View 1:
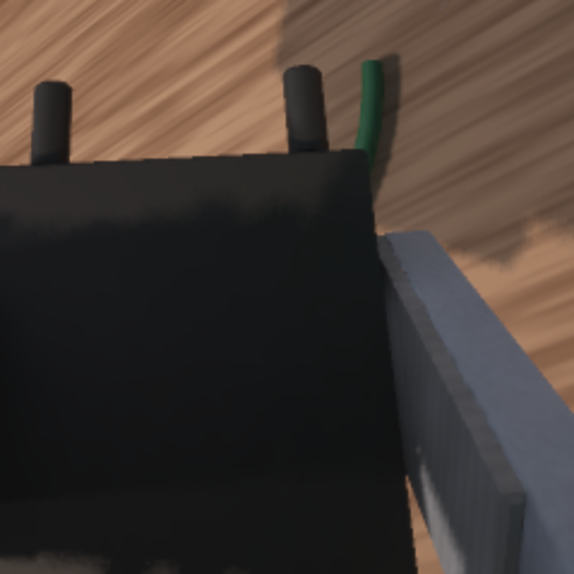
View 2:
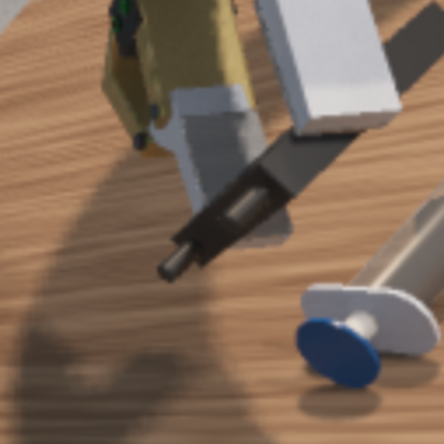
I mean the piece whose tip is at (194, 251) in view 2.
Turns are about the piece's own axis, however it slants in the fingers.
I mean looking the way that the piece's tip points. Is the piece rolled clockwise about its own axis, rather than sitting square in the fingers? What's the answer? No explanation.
no
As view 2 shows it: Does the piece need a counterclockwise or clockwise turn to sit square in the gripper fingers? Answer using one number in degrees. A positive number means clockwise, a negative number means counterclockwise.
-7.7
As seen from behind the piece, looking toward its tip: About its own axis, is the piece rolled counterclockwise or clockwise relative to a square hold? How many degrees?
7.7° counterclockwise
